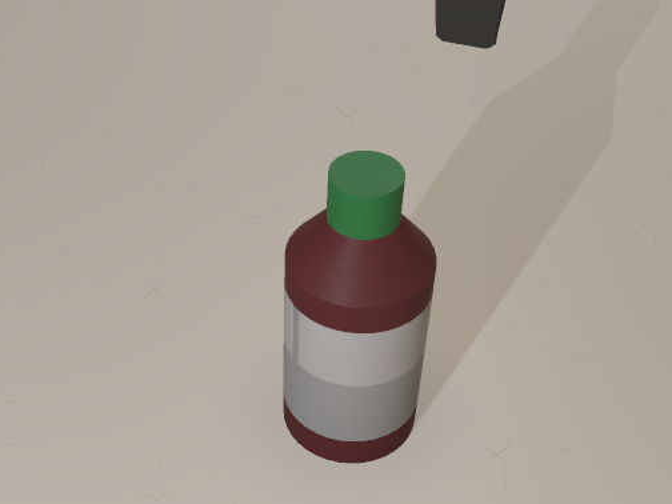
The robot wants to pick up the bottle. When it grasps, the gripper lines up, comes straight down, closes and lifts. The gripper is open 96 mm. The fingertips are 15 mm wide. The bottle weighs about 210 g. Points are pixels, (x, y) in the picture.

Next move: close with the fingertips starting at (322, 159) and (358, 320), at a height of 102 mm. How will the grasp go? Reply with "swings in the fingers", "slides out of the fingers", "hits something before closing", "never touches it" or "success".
success
